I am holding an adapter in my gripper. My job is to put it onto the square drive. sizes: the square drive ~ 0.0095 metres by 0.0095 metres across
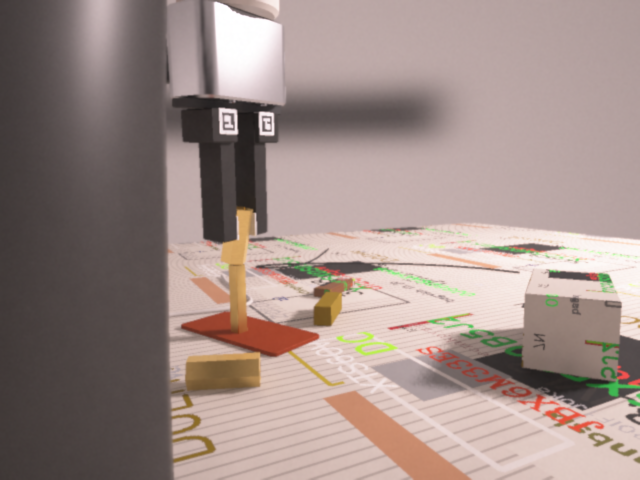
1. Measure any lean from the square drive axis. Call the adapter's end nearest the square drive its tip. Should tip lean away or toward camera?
toward
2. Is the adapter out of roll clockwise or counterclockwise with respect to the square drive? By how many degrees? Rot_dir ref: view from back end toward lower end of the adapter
clockwise, 24°
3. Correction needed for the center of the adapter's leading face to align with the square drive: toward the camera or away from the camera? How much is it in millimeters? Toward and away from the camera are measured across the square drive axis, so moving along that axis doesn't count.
Unclear from this view: probably between 12.0 mm toward and 7.0 mm away. A closer look or another angle would help.
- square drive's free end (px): [236, 264]
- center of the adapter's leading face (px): [233, 261]
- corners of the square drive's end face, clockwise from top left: [228, 264], [237, 263], [245, 264], [236, 266]
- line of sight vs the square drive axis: 80°
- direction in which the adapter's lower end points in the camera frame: [-0.17, 0.97, 0.20]
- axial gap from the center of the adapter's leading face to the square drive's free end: 2.0 mm
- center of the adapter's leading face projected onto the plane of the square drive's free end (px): [233, 264]
